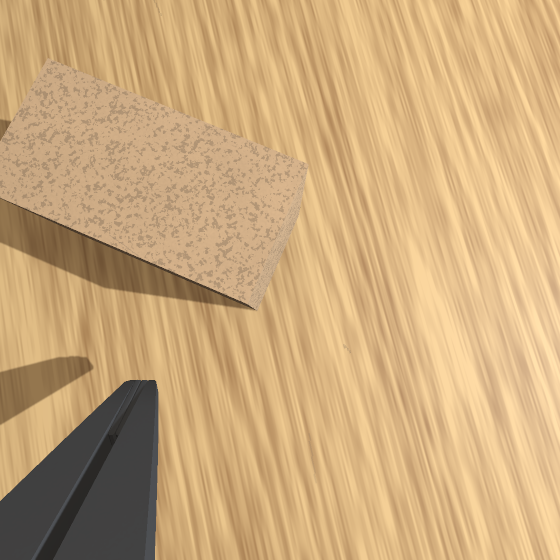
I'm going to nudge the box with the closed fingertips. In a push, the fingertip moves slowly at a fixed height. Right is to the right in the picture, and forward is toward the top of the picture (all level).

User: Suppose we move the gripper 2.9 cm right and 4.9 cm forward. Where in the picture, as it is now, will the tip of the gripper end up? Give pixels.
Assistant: (228, 246)

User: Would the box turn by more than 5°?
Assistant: Yes.

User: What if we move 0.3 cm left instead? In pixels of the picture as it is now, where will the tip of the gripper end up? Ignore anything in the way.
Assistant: (134, 384)
